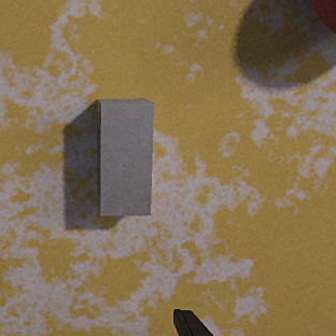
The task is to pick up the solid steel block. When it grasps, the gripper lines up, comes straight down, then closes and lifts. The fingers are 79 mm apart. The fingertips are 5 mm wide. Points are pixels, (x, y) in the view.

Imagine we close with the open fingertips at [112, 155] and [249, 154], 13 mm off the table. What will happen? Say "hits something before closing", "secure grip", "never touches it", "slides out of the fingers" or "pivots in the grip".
hits something before closing
